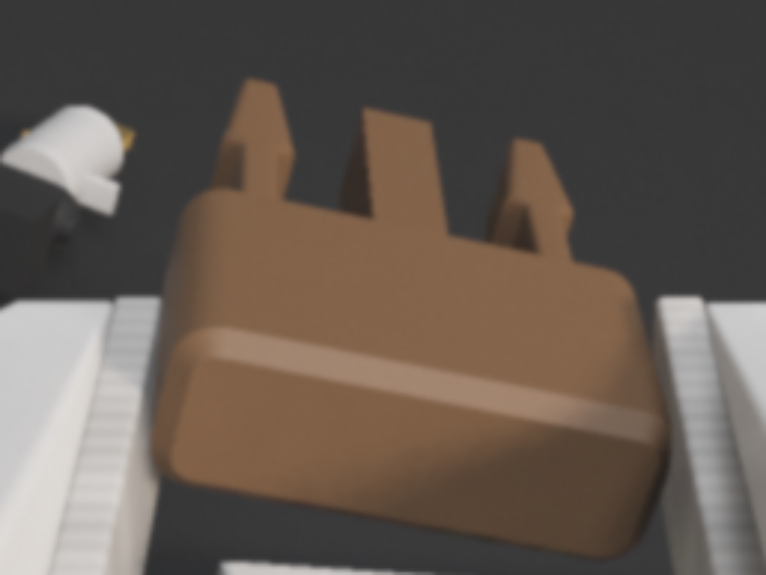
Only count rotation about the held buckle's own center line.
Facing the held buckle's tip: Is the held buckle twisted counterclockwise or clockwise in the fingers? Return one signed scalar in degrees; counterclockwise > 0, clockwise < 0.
15
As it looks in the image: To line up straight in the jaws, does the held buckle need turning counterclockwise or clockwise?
counterclockwise
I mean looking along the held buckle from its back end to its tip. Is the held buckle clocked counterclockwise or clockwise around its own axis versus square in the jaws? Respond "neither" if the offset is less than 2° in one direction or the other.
clockwise
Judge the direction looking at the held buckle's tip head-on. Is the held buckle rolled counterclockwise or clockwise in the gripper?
counterclockwise
